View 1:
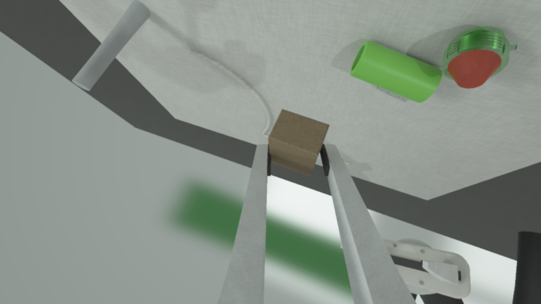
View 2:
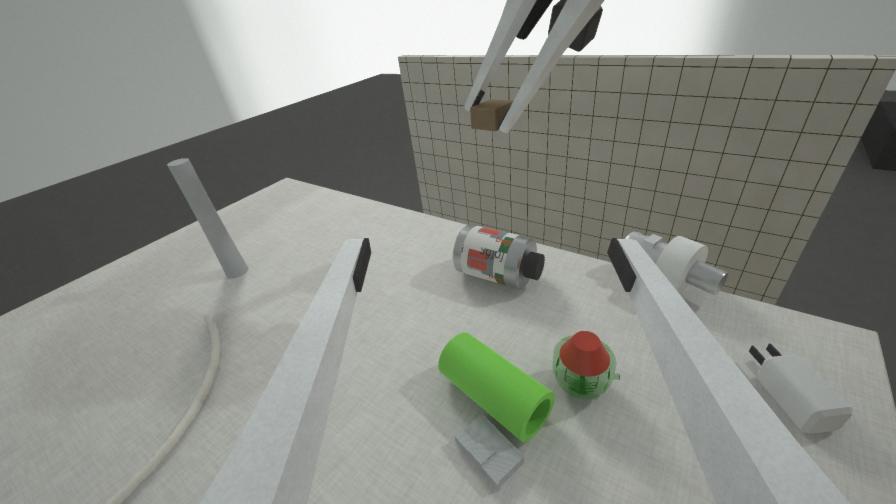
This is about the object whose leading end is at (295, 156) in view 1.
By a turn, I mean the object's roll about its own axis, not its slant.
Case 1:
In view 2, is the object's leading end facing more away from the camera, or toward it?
toward
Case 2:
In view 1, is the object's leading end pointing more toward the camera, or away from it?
away
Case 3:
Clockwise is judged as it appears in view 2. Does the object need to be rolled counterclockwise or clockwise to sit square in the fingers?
clockwise
